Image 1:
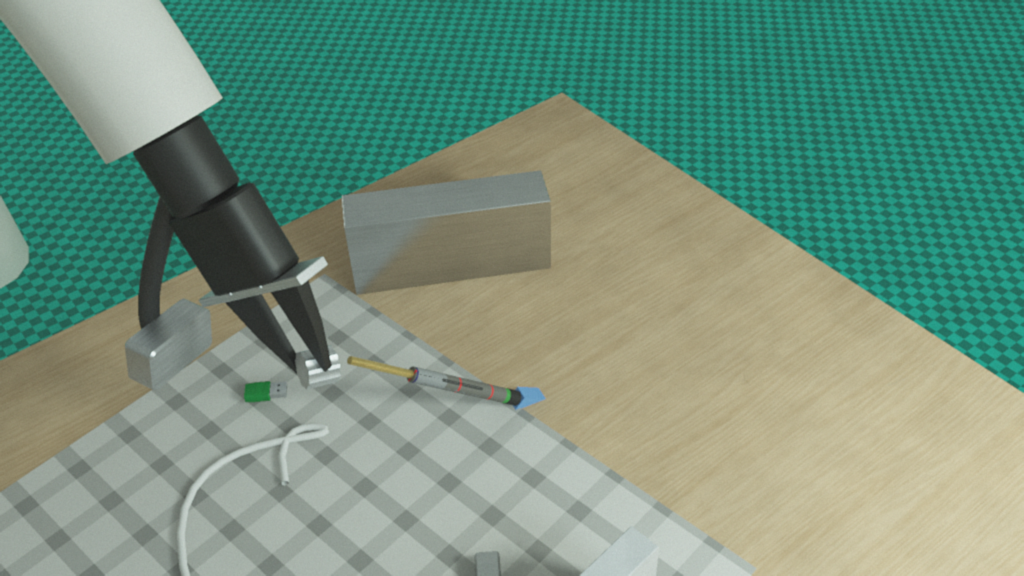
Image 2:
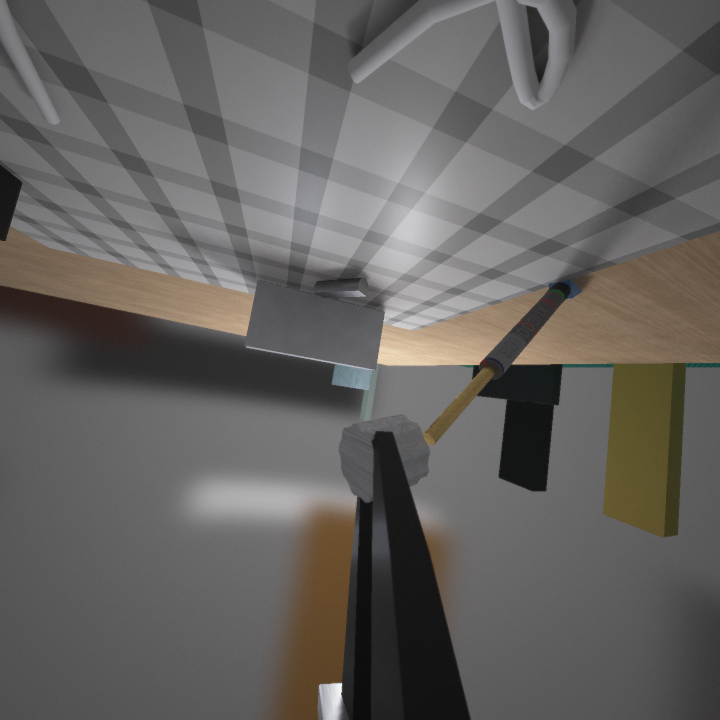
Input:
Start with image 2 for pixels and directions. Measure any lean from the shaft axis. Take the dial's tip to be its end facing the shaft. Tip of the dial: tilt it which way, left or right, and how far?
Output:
22.3° to the left

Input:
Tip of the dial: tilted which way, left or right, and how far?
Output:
22.3° to the right

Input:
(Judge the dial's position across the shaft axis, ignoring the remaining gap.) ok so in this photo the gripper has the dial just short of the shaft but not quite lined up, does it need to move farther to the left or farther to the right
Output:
farther to the right

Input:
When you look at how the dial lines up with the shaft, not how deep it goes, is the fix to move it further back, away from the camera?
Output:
Yes

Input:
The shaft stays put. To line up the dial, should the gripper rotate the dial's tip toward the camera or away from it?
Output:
Rotate the tip 16.7° toward the camera.

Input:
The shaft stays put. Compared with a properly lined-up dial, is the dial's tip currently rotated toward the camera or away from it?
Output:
The tip is rotated 16.7° away from the camera.
